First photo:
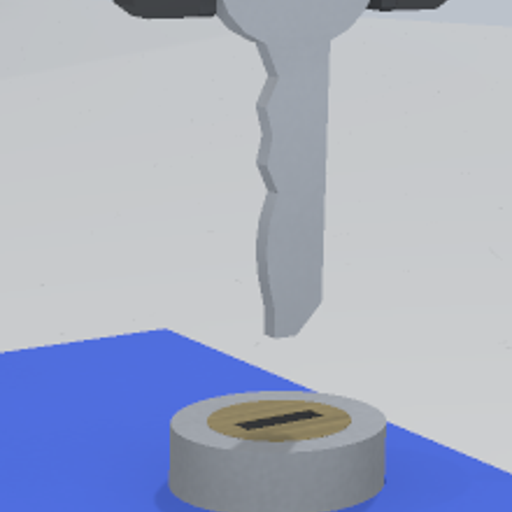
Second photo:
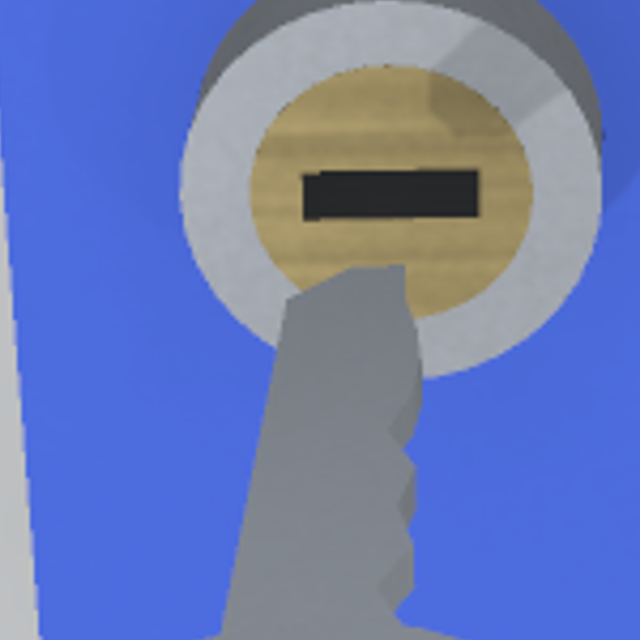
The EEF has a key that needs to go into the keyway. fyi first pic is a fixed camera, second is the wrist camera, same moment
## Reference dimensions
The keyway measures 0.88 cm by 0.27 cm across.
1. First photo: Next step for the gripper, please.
It's lined up and straight, so push it straight in.
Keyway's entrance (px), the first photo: [279, 420]
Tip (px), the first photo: [280, 335]
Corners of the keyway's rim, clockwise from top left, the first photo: [233, 424], [309, 409], [324, 416], [247, 430]
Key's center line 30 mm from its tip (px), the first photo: [289, 32]
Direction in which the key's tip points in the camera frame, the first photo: [-0.04, 1.00, 0.07]
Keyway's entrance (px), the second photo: [391, 194]
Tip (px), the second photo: [379, 284]
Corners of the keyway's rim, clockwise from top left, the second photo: [301, 171], [479, 167], [481, 216], [303, 220]
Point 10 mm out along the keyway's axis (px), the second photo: [378, 294]
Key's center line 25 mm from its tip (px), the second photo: [335, 599]
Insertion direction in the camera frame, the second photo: [-0.03, -0.29, 0.96]
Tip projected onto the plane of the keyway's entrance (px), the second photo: [391, 200]
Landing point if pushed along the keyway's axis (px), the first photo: [278, 419]
